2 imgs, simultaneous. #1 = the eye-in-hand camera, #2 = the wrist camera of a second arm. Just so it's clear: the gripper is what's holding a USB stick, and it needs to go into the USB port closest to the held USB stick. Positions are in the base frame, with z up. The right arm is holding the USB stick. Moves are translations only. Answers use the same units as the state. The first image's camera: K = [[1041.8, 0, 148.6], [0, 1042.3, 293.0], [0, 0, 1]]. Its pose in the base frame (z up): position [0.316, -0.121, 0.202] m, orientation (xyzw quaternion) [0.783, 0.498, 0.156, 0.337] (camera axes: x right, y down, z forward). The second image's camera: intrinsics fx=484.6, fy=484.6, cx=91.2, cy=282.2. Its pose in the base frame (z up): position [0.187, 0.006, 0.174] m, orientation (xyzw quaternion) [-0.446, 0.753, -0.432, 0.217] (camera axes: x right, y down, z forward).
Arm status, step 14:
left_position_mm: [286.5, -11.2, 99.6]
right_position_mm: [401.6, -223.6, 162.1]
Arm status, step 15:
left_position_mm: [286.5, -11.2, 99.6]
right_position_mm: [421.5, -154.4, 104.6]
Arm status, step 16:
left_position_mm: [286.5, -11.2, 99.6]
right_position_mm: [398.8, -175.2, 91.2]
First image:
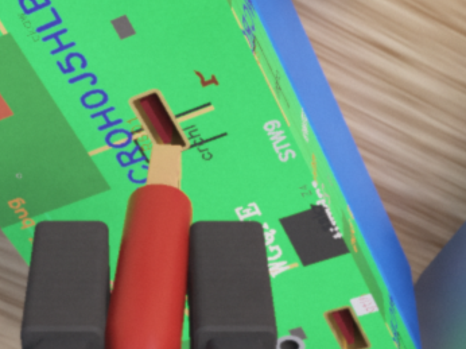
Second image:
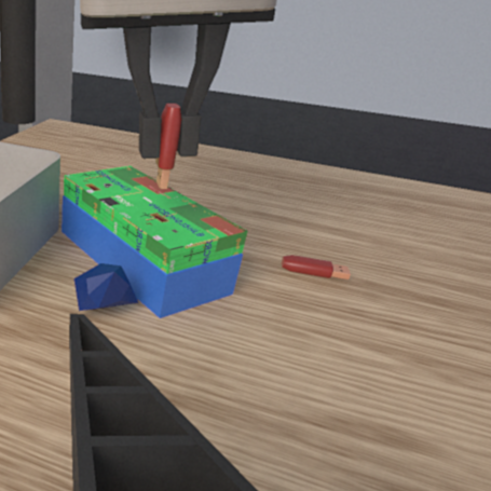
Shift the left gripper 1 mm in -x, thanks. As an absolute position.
[285.5, -11.2, 99.6]
